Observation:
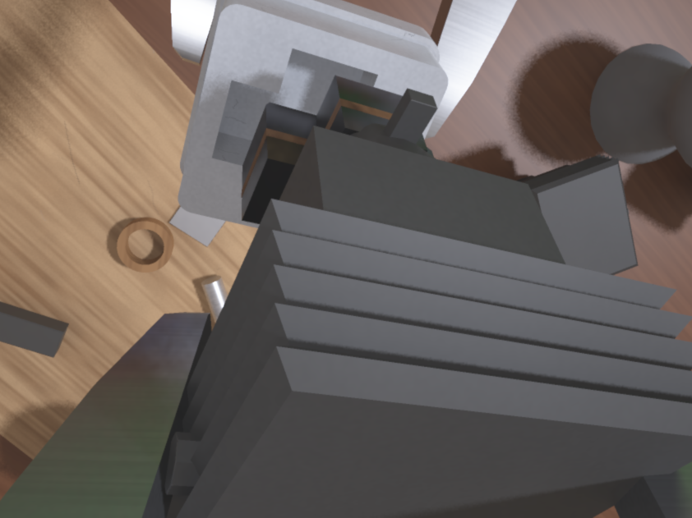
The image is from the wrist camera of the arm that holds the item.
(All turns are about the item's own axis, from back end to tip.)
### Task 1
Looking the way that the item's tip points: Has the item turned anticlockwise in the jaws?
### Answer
No
